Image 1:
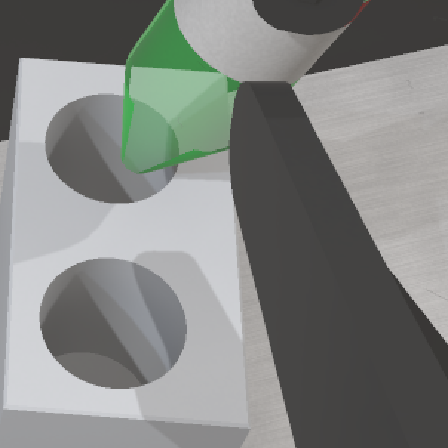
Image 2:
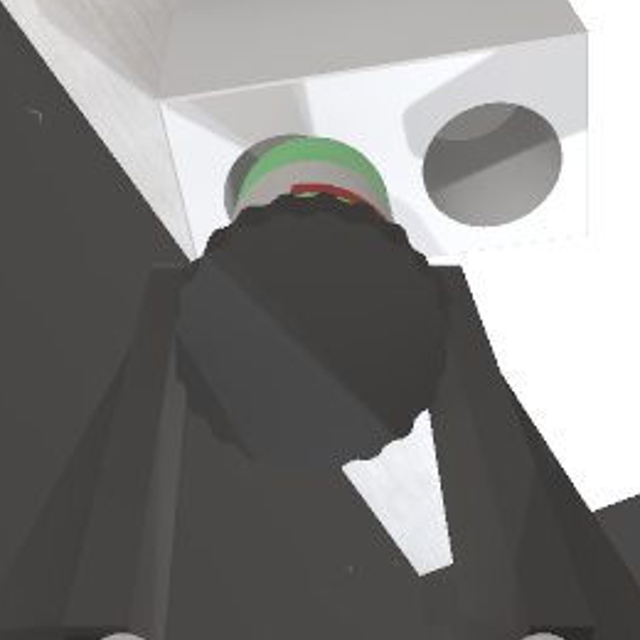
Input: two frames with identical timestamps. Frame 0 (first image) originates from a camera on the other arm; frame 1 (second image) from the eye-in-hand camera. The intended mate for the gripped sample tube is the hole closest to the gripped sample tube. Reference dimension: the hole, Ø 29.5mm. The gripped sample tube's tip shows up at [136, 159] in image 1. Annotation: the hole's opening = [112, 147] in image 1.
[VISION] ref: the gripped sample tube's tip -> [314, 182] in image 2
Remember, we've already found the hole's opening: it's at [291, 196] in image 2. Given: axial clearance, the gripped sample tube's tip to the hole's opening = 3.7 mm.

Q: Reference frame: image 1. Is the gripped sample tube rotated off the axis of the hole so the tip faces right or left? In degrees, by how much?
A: left, 15°
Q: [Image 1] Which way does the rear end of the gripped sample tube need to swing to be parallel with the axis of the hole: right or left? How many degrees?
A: left, 15°
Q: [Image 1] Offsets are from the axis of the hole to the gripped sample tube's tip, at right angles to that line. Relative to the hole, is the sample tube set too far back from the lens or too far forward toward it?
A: Too far forward toward the lens, 4.4 mm.
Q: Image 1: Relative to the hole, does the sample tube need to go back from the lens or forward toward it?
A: Back from the lens, 4.4 mm.
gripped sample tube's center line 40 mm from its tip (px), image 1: [225, 48]
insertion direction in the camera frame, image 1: [-0.04, 0.58, 0.81]
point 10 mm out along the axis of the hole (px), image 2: [292, 220]
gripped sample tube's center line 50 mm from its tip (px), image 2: [312, 248]
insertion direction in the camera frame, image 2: [0.00, -0.58, 0.82]
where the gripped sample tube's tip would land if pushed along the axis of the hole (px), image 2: [313, 174]
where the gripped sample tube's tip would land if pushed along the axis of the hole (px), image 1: [133, 169]
